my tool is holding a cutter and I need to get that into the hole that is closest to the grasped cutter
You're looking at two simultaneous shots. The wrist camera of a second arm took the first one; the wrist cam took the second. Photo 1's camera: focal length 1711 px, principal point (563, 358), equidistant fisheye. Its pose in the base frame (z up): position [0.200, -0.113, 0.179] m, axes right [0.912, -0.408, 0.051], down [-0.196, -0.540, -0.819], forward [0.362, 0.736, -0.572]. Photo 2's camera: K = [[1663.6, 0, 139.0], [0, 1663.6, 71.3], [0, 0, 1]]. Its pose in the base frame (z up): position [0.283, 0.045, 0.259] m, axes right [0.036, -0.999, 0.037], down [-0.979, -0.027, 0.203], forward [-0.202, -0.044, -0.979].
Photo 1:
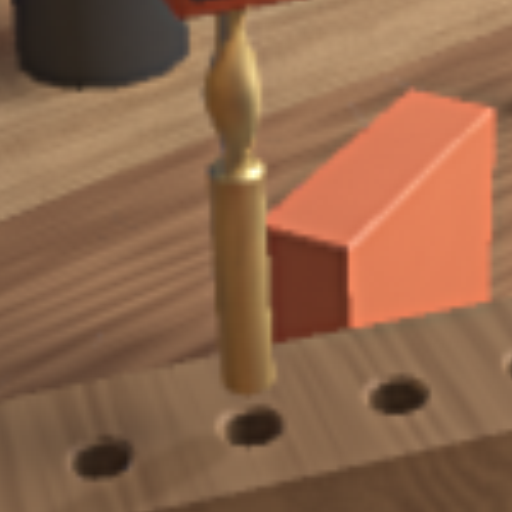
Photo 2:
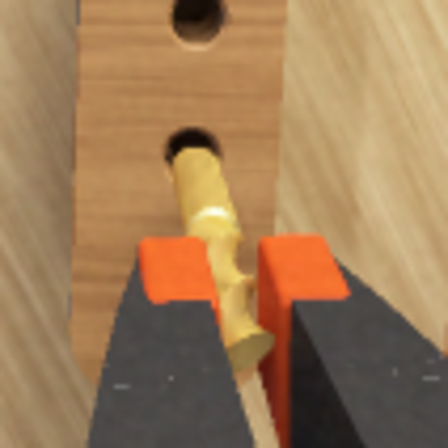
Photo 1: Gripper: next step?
It's lined up and straight, so push it straight in.
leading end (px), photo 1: (247, 383)
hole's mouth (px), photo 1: (250, 425)
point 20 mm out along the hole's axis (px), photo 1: (239, 266)
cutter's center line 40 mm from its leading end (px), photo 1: (229, 32)
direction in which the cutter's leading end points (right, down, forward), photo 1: [-0.05, 0.82, 0.57]
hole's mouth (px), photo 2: (191, 157)
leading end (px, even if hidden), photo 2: (194, 169)
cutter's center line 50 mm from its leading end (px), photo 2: (236, 318)
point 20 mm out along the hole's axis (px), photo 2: (204, 204)
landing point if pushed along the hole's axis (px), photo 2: (191, 157)
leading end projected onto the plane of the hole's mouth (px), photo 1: (250, 425)
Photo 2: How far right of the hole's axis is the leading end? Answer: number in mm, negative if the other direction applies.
0.0
